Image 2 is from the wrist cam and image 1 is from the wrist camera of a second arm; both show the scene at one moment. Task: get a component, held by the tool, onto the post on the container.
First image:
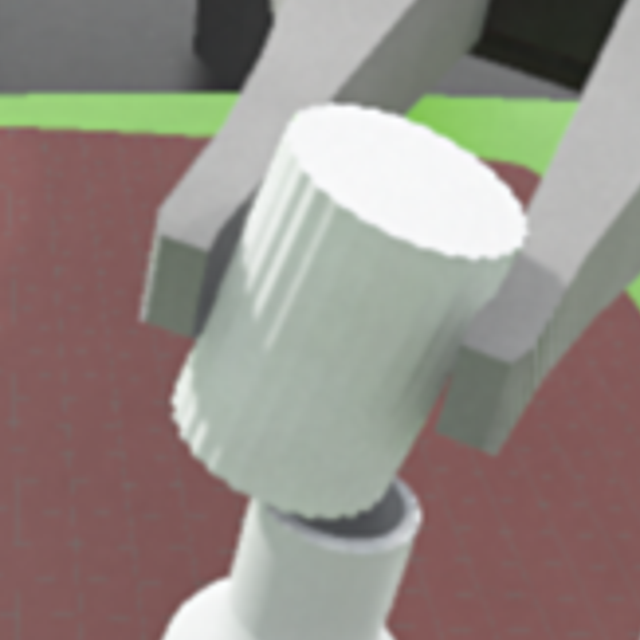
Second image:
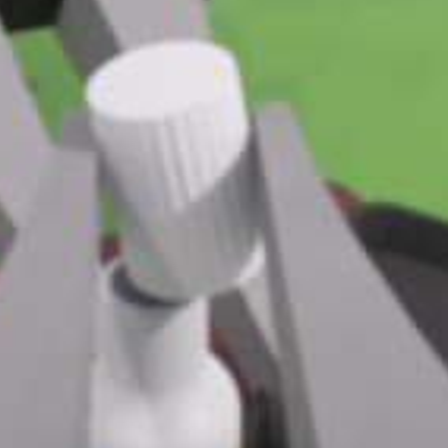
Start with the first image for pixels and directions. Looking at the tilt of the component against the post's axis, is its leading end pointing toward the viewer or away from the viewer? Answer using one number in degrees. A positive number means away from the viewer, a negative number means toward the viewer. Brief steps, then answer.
If it were straight, the component would be seen about 56° from end-on
It's seen about 55° from end-on
Its back end leans 56 - 55 = 1° toward the viewer, so its leading end points away from the viewer
Answer: 1
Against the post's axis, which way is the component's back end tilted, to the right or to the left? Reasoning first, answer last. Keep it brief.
Leading end at (283, 435)
20 mm back along its center line: (379, 240)
If it were straight, that would be at (337, 221)
The difference has a component of 45.6 px to the right
At about 13.38 px/mm, that's 45.6 / 13.38 = 3.4 mm
Its back end leans asin(3.4 / 20) = 10° that way, so its leading end points to the left
Answer: Right
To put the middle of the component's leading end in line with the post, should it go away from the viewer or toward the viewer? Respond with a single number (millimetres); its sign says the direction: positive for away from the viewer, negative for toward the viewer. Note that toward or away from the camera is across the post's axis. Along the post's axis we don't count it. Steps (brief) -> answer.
The first image: leading end at (283, 435), post at (339, 495)
The second image: leading end at (197, 252), post at (153, 278)
Let g be the gap along the axis, d the offset away from the first image's camera, and s the offset to the right in the first image
s ≈ -5.8 mm
In the first image it looks 3.3 mm out along the axis: 0.82 g + 0.58 d + 0.02 s = 3.3
In the second image it looks 3.1 mm out along the axis: 0.8 g - 0.59 d - 0.1 s = 3.1
Solving: g = 3.7 mm, d = 0.7 mm
Answer: -0.7
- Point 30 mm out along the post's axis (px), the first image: (431, 171)
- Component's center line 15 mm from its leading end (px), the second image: (176, 152)
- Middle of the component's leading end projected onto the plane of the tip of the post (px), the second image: (197, 276)
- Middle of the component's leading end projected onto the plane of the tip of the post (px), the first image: (273, 471)
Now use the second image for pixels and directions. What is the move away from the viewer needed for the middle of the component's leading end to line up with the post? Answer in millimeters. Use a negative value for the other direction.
-0.4
